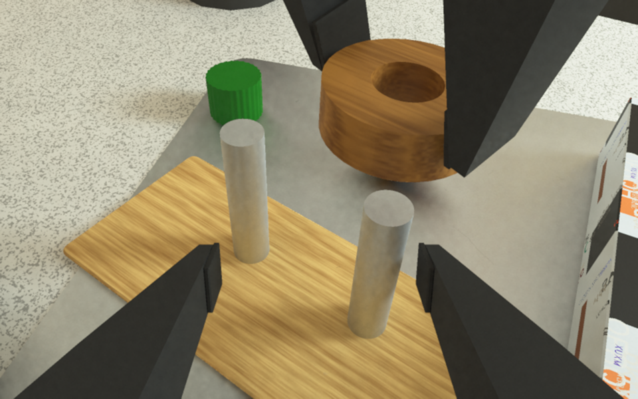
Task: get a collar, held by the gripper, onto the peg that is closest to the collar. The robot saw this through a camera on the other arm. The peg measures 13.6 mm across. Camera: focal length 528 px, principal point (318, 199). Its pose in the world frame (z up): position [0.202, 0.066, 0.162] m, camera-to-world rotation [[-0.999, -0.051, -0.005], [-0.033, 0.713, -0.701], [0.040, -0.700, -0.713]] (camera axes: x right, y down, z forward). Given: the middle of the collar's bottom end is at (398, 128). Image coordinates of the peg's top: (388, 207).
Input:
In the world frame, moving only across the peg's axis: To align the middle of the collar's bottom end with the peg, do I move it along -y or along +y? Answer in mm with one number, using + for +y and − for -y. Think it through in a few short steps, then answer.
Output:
Move right ≈ 1.2 mm, along [-0.98, 0.19, 0.00]
Move to the far side ≈ 1.2 mm, along [-0.19, -0.98, 0.00]
y: 1.2 × 0.19 + 1.2 × -0.98 = -0.9 mm
Final answer: -0.9

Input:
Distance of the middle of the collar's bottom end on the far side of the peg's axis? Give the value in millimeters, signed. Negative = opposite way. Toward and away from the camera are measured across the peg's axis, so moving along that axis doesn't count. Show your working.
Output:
Lower end at (398, 128), peg at (388, 207)
Gap along the axis ≈ 27.5 mm
Pushed straight on, it lands at (383, 209)
Its miss has a component of 3.1 px to the near side
Scale that way ≈ 2.66 px/mm
Offset = 3.1 / 2.66 = 1.2 mm
Final answer: -1.2

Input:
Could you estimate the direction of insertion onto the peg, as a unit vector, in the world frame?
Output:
[0.00, 0.00, -1.00]

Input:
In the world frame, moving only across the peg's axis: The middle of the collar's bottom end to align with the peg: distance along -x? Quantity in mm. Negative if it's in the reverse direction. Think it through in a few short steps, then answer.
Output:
Move right ≈ 1.2 mm, along [-0.98, 0.19, 0.00]
Move to the far side ≈ 1.2 mm, along [-0.19, -0.98, 0.00]
x: 1.2 × -0.98 + 1.2 × -0.19 = -1.4 mm
Final answer: 1.4

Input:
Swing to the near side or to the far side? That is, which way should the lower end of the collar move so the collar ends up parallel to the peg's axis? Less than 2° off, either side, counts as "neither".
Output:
neither

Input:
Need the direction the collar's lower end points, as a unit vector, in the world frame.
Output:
[0.01, 0.01, -1.00]

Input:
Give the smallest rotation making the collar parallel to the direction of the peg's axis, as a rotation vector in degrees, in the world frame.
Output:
[-1, 1, 0]
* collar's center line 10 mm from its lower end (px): (406, 91)
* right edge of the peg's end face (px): (414, 212)
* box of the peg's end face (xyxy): [363, 189, 414, 226]
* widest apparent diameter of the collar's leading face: 162 px
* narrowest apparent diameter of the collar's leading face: 97 px
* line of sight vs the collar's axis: 54°
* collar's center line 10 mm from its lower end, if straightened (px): (405, 91)
